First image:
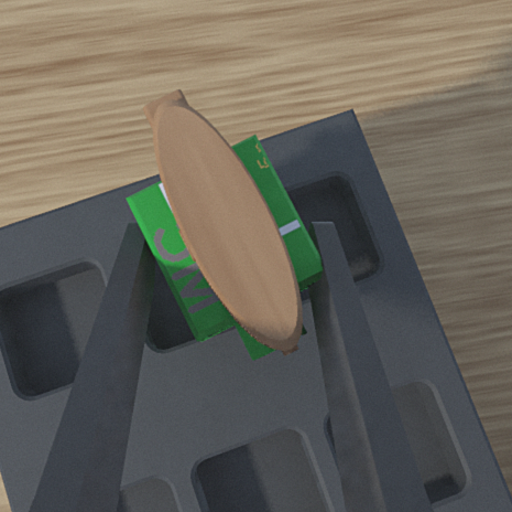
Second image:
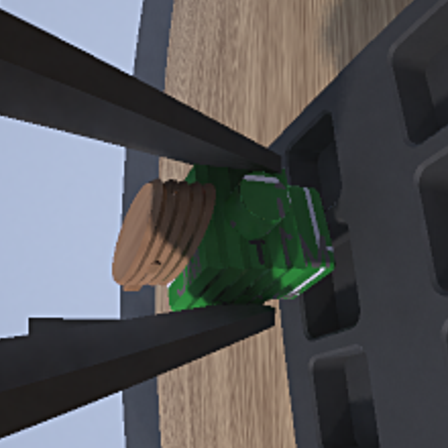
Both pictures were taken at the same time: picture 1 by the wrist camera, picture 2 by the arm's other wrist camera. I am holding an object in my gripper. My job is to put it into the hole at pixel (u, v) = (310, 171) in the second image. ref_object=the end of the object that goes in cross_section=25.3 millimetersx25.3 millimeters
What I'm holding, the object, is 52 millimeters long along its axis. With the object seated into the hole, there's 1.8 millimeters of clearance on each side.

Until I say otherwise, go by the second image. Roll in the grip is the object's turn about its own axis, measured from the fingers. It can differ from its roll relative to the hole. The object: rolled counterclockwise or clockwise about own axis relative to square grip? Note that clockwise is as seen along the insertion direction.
counterclockwise

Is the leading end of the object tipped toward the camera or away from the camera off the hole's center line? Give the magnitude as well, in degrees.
away, 3°

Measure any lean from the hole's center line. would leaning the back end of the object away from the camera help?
yes

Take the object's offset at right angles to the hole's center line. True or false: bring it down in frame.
False

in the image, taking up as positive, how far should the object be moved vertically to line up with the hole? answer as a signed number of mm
+22 mm

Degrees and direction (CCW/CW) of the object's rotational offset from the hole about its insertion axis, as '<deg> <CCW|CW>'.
7 CCW

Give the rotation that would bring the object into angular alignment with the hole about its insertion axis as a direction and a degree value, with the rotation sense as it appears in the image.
clockwise 7 deg

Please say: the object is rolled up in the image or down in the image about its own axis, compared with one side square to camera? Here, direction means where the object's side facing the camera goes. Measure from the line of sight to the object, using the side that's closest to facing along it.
up

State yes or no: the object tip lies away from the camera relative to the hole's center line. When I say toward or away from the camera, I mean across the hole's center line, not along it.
no

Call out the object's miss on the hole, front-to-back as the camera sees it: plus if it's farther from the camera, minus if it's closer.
-8 mm
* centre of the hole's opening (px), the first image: (314, 237)
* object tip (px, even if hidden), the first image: (227, 258)
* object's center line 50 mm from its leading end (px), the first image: (226, 222)
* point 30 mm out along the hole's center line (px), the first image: (334, 208)
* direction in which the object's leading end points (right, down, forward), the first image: [0.00, 0.12, 0.99]
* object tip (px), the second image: (305, 245)
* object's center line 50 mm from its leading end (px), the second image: (135, 238)
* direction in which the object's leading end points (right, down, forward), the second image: [0.81, 0.04, 0.59]
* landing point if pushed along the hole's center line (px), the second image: (316, 246)
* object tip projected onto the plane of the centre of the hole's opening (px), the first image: (227, 260)

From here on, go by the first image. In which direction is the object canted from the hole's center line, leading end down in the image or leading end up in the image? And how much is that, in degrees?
up, 3°
